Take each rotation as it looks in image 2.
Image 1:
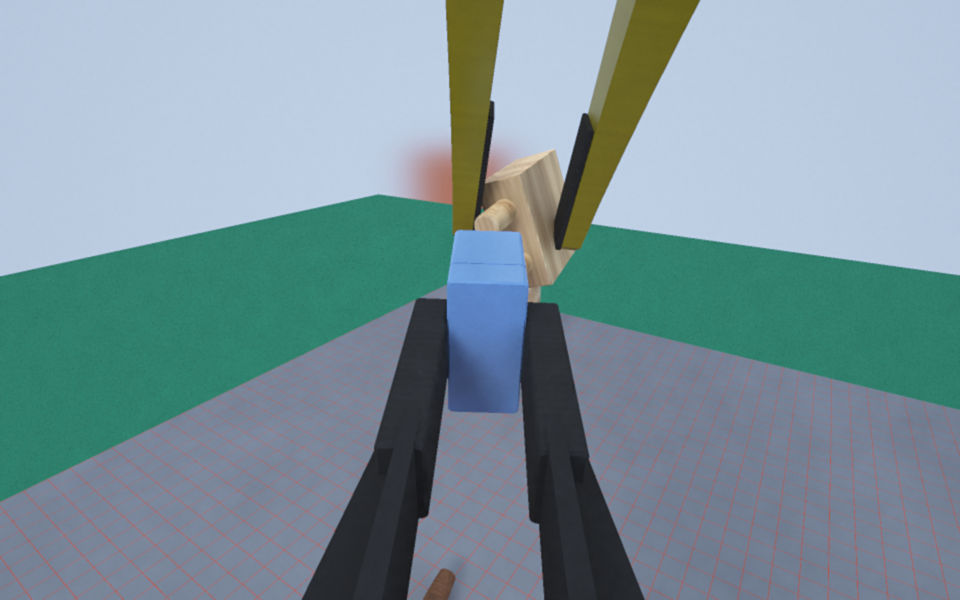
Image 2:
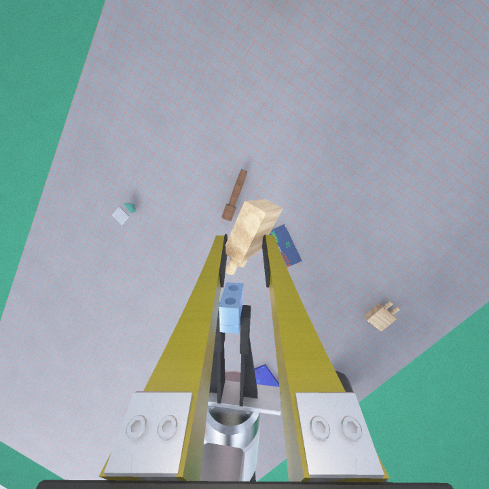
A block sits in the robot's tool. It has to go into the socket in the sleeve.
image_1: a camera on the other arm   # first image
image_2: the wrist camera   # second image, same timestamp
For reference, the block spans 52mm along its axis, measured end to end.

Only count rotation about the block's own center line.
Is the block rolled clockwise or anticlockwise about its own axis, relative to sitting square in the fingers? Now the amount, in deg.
28 degrees clockwise
